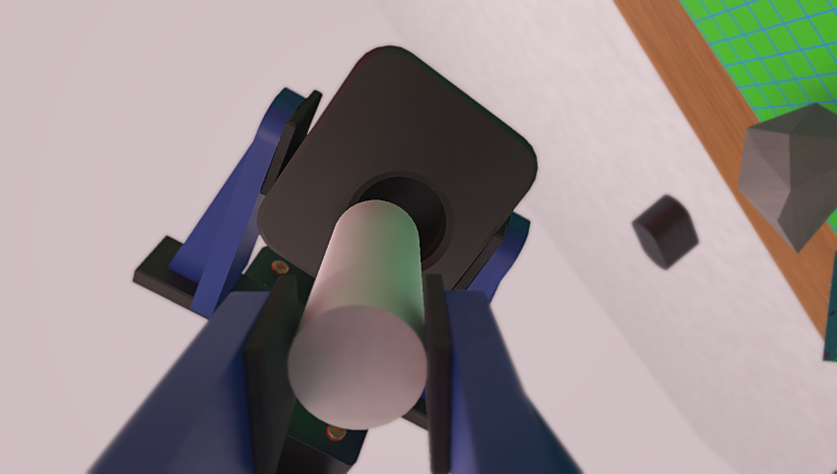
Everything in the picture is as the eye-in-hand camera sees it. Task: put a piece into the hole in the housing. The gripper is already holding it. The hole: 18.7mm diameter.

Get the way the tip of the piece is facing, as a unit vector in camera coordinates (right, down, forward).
[-0.01, -0.30, 0.95]
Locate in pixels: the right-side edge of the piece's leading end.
[418, 245]
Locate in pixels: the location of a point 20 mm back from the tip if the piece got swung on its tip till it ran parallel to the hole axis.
[370, 278]
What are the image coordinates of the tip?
[375, 242]
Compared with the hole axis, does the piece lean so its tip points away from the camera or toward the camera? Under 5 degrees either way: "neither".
neither
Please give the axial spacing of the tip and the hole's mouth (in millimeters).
4
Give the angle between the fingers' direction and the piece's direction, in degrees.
1
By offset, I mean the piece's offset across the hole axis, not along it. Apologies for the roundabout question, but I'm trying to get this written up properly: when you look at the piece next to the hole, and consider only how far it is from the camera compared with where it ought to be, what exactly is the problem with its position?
It's too far from the camera
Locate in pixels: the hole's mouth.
[399, 224]
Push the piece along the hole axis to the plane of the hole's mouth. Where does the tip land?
[376, 236]
